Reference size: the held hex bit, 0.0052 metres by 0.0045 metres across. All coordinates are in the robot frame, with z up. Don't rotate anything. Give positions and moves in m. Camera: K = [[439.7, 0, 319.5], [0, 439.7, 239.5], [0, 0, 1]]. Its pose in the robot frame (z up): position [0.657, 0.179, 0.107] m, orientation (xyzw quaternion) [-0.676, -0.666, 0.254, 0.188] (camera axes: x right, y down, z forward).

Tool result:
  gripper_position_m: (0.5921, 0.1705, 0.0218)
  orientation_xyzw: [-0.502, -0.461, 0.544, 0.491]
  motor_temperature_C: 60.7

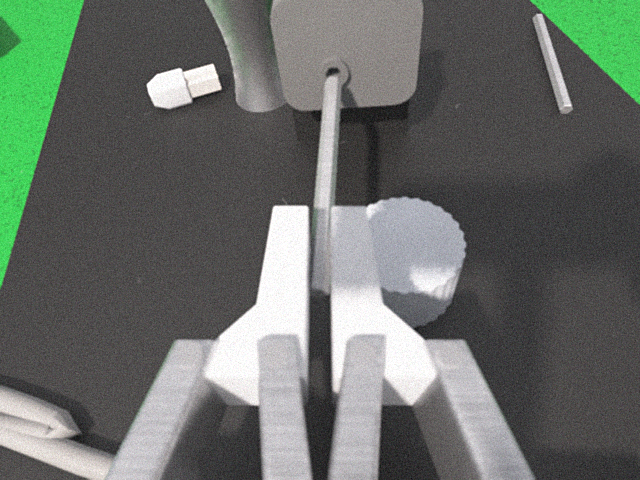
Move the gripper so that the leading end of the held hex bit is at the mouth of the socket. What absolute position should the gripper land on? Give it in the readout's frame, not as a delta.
(0.5867, 0.1705, 0.0211)
